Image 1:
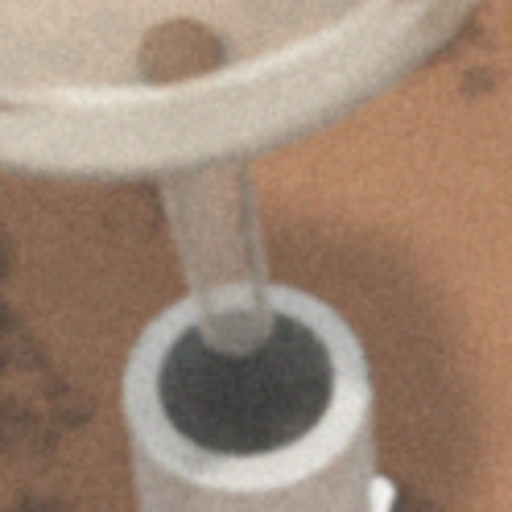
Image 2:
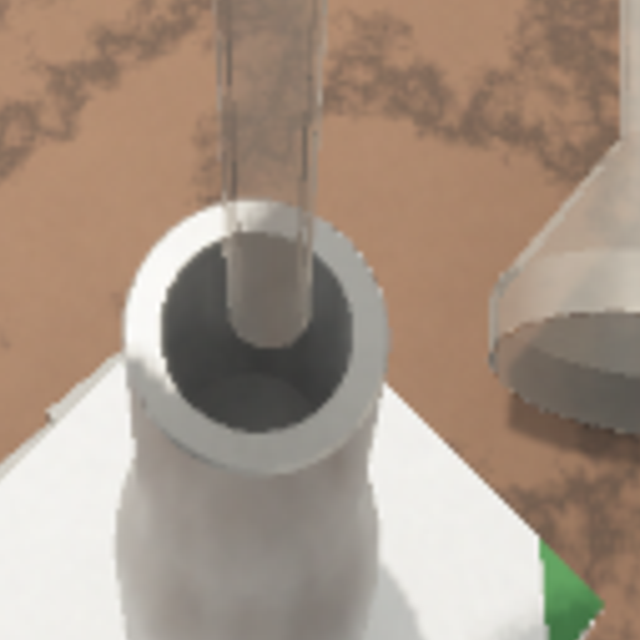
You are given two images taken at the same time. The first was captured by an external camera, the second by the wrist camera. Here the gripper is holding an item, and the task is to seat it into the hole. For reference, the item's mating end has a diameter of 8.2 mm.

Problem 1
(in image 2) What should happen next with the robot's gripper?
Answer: Swing the item's top 10° towards the camera, pivoting on its bottom. Then slide it straight in.
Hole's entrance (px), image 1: (246, 381)
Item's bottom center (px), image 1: (236, 321)
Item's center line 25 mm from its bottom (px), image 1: (209, 196)
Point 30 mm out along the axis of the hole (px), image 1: (227, 182)
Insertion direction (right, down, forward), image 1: [0.03, 0.53, 0.85]
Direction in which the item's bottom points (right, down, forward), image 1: [0.06, 0.38, 0.93]
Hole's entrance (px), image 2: (256, 328)
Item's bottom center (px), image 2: (268, 309)
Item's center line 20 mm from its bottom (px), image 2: (269, 155)
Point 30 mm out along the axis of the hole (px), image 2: (262, 167)
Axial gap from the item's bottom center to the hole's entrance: 7.4 mm
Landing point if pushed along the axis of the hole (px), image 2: (266, 344)
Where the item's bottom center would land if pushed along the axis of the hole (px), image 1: (241, 367)
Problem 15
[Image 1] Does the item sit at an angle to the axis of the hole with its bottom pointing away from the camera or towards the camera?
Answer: Away
